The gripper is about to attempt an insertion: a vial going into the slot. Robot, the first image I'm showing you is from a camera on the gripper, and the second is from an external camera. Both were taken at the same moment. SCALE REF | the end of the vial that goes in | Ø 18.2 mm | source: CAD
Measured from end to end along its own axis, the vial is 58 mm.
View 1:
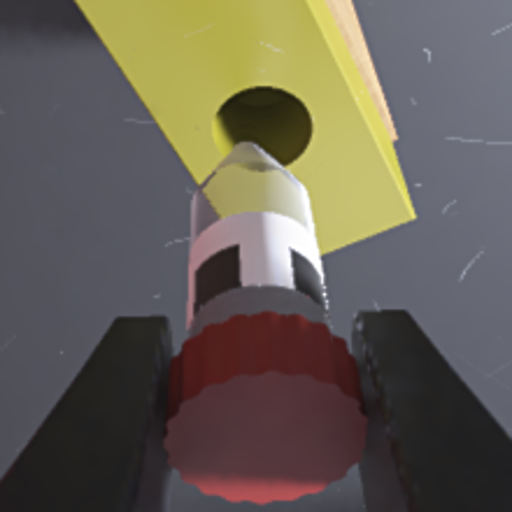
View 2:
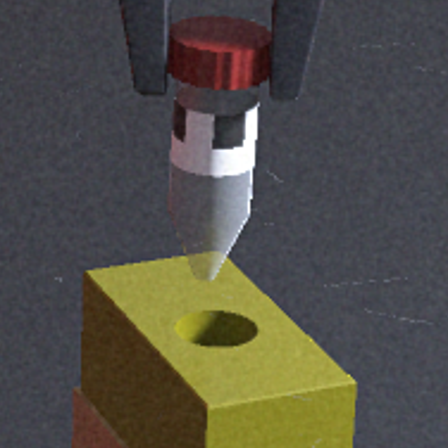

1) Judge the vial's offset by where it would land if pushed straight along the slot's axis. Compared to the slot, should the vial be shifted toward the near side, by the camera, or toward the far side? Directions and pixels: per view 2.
Toward the near side, 2.7 mm.
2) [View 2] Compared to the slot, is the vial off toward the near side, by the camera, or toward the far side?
Toward the far side, 2.7 mm.
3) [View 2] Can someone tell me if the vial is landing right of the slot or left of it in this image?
It's landing left of it.
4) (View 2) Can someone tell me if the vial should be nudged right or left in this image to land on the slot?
It should be nudged right.
